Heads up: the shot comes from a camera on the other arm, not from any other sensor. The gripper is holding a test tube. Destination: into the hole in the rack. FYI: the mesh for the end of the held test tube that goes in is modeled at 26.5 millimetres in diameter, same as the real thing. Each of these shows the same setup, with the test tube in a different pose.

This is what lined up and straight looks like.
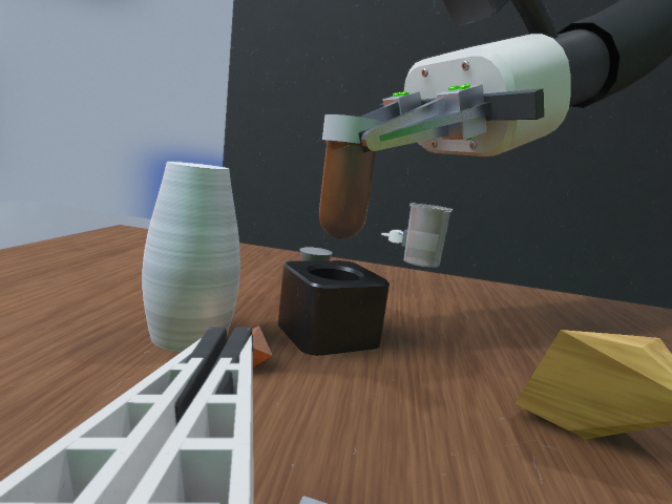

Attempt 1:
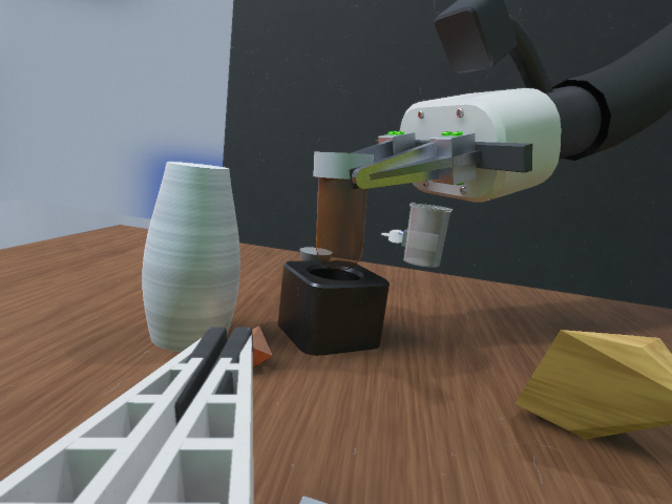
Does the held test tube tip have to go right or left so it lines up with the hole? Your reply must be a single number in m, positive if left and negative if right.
0.002
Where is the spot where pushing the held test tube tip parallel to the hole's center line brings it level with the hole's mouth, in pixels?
[338, 273]

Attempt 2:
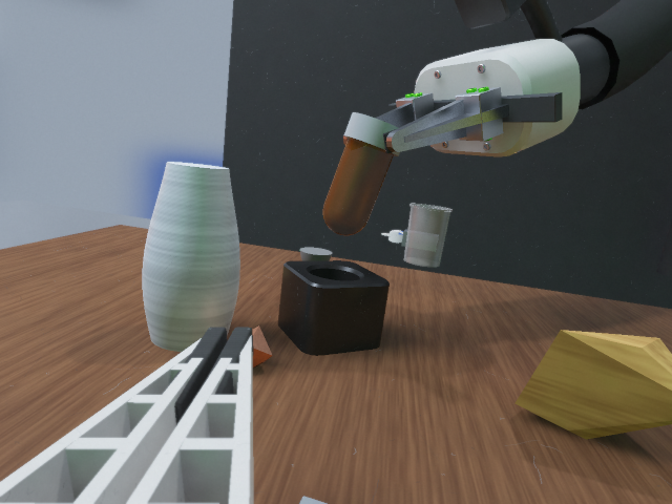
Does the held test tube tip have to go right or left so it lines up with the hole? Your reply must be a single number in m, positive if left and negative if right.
-0.001
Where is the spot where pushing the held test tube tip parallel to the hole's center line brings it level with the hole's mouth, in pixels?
[333, 270]

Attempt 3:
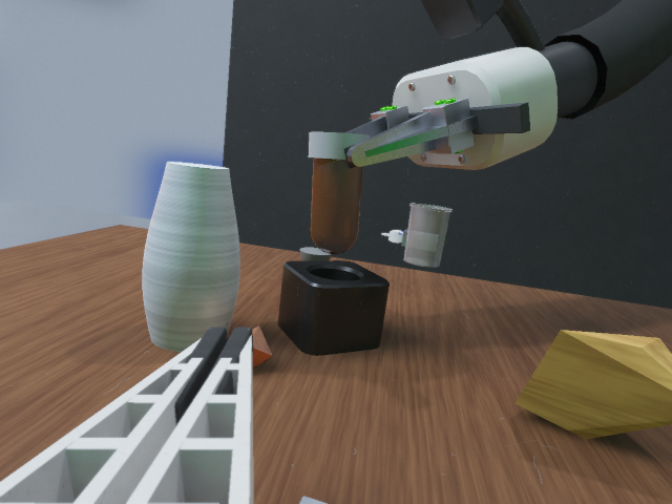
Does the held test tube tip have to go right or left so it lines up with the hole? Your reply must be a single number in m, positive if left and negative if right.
-0.003
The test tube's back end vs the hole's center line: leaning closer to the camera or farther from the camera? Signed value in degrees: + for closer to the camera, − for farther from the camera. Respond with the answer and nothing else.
1
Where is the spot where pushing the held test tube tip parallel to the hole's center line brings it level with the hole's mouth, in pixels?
[330, 272]

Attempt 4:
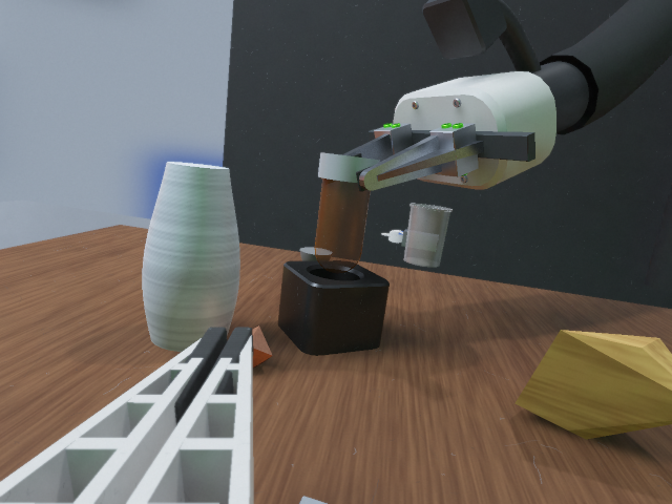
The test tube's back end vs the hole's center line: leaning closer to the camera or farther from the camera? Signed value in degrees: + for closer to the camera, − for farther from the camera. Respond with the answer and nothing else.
0
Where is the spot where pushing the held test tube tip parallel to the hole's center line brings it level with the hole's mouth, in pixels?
[335, 273]

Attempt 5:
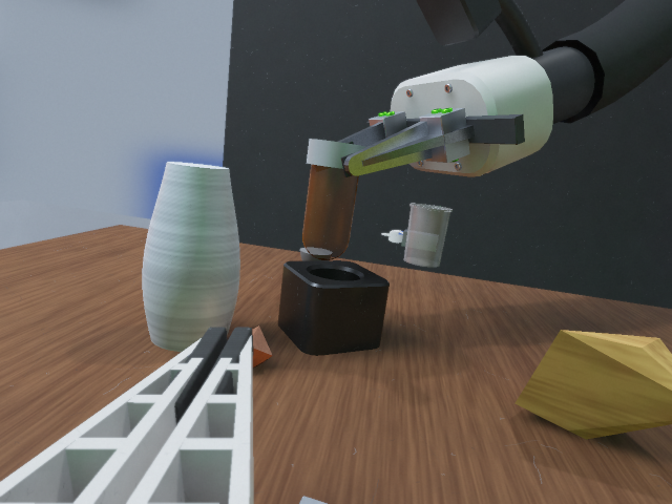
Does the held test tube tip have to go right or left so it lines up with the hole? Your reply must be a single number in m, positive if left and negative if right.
-0.008
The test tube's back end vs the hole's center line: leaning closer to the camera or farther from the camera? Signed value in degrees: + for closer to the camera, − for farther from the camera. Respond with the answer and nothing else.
0
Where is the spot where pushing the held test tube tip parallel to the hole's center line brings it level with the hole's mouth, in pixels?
[321, 270]
